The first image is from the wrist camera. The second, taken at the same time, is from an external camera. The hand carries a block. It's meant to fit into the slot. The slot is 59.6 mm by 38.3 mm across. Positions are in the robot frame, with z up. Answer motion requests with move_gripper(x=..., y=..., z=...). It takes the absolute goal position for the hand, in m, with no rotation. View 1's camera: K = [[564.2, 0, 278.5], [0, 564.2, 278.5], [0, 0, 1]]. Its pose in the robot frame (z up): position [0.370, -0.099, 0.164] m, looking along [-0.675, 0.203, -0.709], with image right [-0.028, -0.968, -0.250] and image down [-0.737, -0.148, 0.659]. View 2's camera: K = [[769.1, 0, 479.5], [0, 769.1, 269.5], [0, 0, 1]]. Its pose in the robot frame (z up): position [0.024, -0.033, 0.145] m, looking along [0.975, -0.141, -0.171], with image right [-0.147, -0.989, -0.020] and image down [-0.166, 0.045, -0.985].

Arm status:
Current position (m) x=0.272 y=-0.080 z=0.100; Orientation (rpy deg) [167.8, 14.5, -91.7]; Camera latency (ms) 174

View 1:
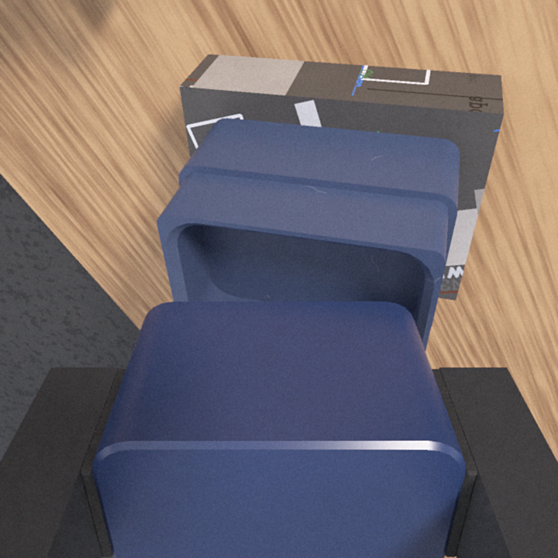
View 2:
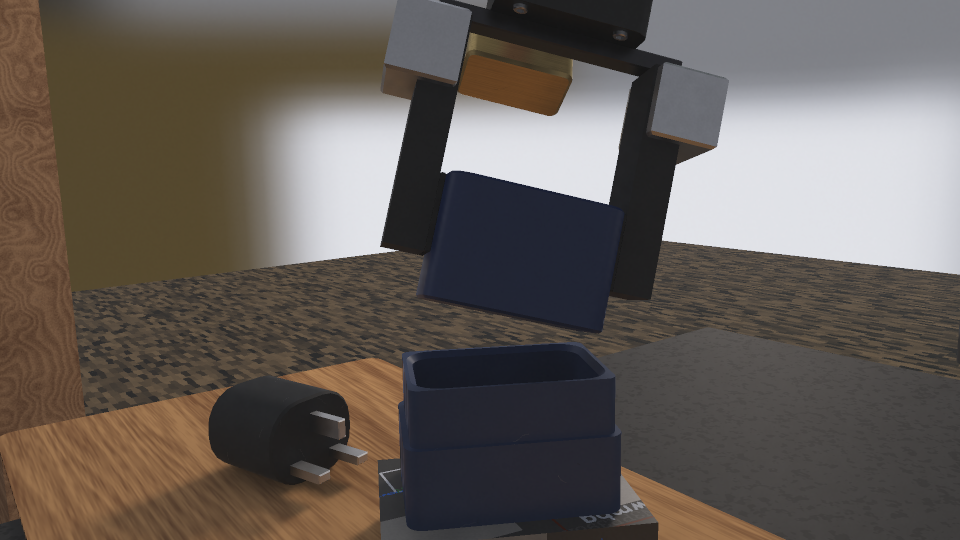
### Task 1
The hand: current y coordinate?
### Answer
-0.080

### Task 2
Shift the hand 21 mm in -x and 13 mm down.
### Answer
move_gripper(x=0.251, y=-0.080, z=0.087)
